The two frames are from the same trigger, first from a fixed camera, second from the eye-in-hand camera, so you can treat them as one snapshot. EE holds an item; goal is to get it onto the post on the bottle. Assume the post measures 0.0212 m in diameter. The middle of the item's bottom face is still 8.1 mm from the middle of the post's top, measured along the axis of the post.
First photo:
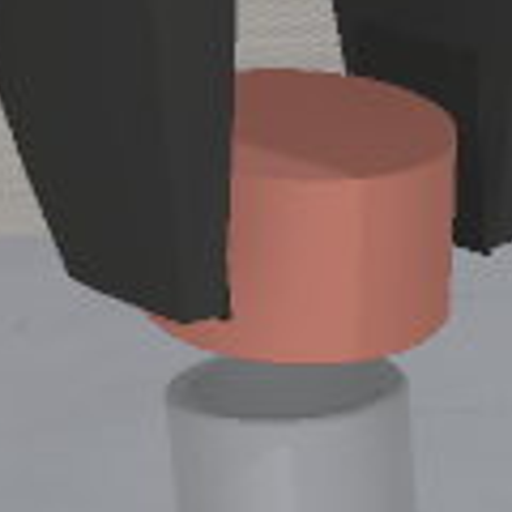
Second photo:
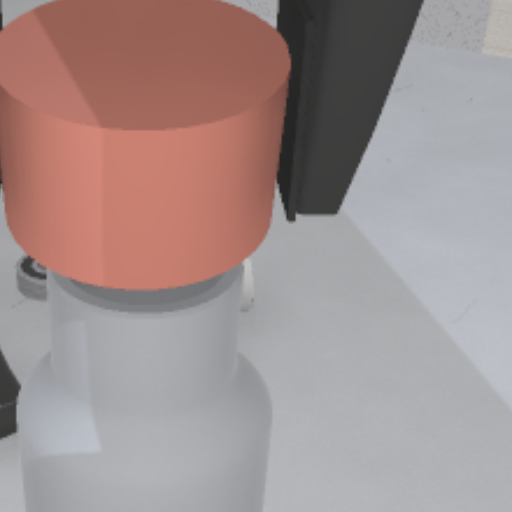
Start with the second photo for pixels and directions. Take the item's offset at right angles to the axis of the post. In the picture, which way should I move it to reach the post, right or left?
right
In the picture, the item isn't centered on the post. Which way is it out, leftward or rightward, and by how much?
Leftward, 0.7 mm
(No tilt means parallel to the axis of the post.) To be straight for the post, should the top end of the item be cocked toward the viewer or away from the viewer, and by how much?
Away from the viewer, 8°
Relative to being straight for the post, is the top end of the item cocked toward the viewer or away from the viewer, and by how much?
Toward the viewer, 8°
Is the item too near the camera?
Yes
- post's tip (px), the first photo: (286, 382)
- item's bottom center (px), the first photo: (296, 303)
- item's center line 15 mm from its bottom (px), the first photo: (298, 138)
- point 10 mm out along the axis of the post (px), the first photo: (277, 272)
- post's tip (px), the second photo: (145, 261)
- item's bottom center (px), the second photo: (138, 207)
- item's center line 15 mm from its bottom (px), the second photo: (140, 66)
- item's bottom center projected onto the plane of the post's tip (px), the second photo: (138, 277)
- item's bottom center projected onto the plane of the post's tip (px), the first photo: (303, 392)
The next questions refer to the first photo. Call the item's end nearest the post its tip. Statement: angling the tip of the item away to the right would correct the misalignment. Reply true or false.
true
